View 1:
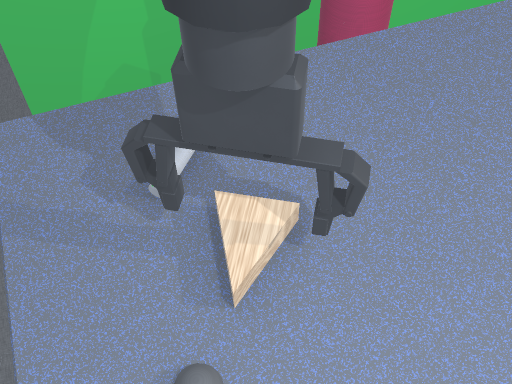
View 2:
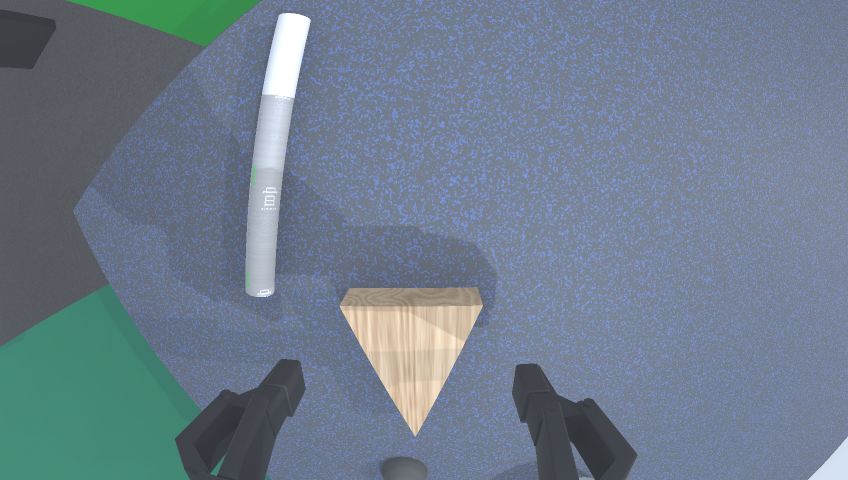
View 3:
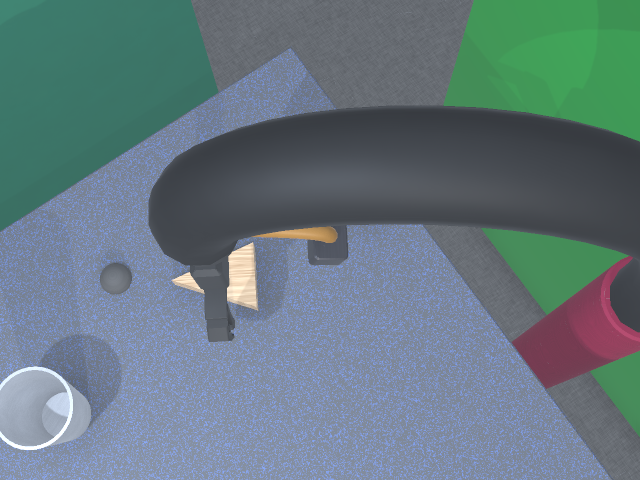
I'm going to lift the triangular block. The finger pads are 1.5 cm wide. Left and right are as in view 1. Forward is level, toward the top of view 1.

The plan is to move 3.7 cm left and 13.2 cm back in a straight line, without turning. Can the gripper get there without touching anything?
Yes.
